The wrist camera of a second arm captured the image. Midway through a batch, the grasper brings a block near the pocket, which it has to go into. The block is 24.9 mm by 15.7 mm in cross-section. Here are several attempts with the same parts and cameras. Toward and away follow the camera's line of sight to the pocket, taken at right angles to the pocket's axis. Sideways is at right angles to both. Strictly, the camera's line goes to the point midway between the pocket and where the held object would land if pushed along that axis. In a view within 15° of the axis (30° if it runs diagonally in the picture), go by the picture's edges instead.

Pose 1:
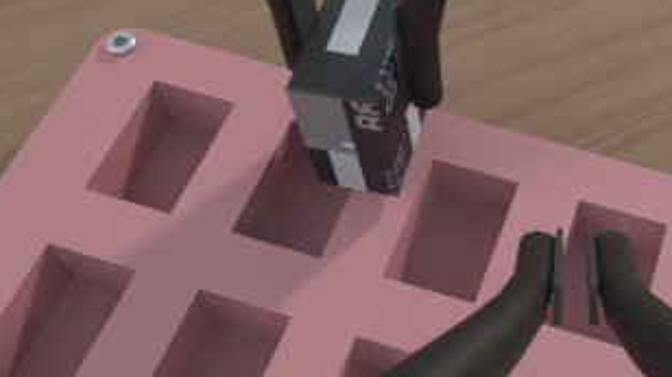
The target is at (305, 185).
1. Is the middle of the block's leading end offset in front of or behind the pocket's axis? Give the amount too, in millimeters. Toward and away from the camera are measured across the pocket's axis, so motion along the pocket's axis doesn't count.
5.4 mm behind
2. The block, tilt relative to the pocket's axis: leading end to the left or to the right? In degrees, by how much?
1.9° right
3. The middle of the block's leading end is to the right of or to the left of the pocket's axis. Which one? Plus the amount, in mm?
15.7 mm right
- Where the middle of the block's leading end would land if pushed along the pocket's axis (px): (379, 144)
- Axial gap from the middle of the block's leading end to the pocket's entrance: 2.3 mm

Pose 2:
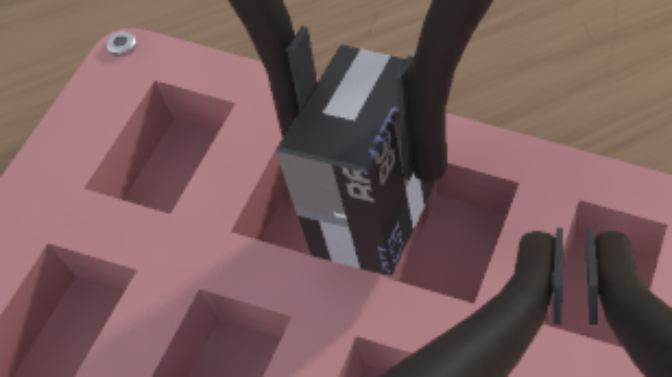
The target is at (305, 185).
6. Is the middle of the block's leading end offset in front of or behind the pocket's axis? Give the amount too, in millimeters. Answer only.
12.1 mm in front
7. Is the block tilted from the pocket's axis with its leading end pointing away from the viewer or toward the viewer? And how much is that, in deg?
6.8° toward
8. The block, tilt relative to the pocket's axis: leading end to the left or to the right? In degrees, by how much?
0.2° right
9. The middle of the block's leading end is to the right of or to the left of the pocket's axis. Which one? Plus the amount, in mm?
11.8 mm right
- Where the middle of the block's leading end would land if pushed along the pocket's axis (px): (379, 221)
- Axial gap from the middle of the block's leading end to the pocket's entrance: 2.8 mm

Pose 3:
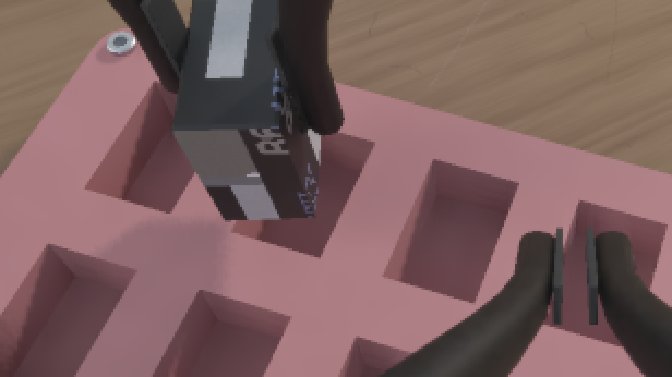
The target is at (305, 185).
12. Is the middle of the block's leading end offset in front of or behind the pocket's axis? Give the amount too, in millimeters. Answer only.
0.6 mm in front
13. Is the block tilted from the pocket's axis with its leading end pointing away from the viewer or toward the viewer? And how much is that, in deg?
2.0° away
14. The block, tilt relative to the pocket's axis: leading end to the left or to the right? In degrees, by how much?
2.0° right
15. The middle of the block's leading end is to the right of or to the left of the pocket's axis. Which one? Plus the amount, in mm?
3.4 mm left
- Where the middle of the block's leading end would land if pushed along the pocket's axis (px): (288, 193)
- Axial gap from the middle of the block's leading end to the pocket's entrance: 12.4 mm

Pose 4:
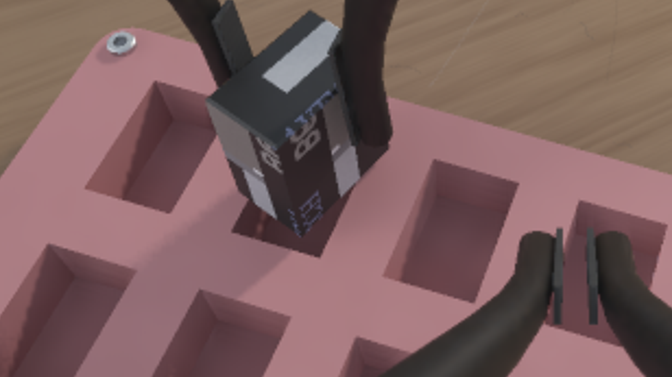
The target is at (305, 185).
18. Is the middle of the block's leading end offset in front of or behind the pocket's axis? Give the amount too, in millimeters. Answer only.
1.2 mm behind
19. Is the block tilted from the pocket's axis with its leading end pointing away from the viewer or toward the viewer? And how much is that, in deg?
1.3° away
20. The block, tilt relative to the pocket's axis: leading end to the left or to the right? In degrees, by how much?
1.7° left
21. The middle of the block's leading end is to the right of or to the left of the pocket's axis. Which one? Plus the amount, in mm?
2.7 mm right
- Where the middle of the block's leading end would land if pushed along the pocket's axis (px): (317, 176)
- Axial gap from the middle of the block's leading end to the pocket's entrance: 2.1 mm

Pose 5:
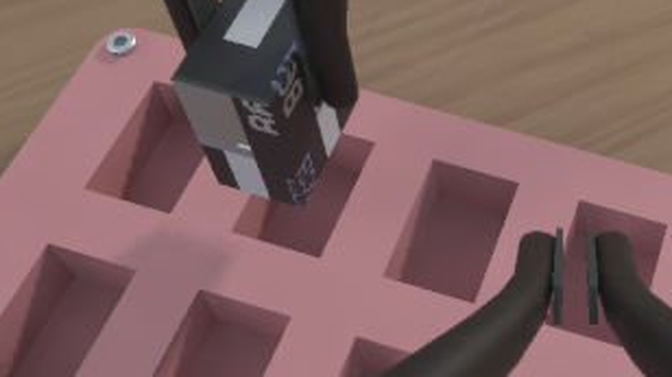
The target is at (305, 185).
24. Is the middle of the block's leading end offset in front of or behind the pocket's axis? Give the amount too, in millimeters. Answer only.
0.4 mm in front
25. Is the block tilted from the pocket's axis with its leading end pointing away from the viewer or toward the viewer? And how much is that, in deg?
0.0°
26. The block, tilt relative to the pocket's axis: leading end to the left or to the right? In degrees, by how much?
0.0°
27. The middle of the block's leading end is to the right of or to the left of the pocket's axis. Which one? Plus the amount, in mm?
0.1 mm right
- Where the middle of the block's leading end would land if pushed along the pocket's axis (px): (306, 187)
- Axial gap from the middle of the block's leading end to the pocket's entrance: 16.5 mm

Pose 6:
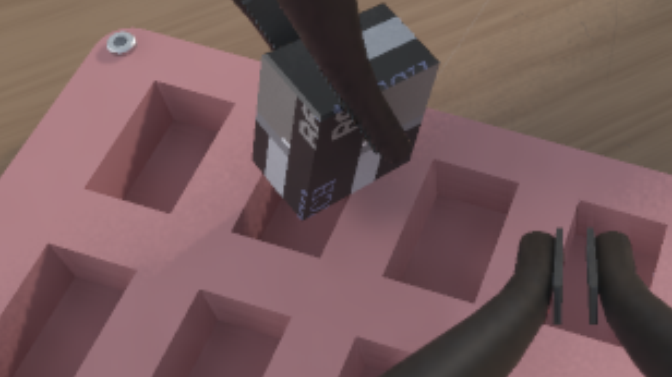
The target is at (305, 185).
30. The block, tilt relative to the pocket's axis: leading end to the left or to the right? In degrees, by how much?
14.3° left
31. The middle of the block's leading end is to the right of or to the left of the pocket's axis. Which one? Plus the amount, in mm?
6.1 mm right
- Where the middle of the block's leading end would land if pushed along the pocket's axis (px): (336, 178)
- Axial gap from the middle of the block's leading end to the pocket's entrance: 5.9 mm

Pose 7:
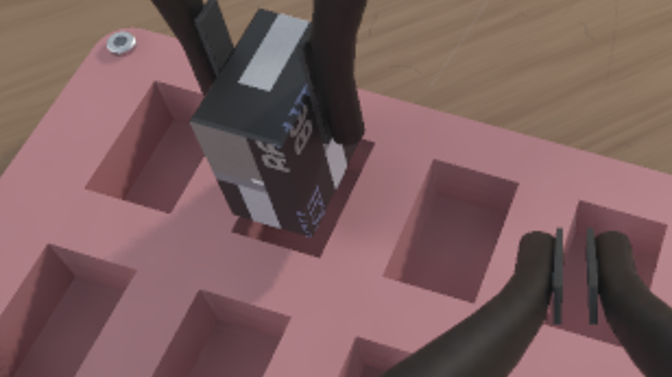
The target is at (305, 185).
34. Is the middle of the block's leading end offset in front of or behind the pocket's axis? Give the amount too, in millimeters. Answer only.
0.0 mm
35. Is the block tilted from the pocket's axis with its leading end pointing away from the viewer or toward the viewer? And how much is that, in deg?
0.0°
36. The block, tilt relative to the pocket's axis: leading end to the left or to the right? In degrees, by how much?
0.0°
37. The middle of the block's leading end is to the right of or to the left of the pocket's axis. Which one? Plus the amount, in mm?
0.0 mm
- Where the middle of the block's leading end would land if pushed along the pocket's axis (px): (305, 185)
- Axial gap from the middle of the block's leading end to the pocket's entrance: 4.8 mm
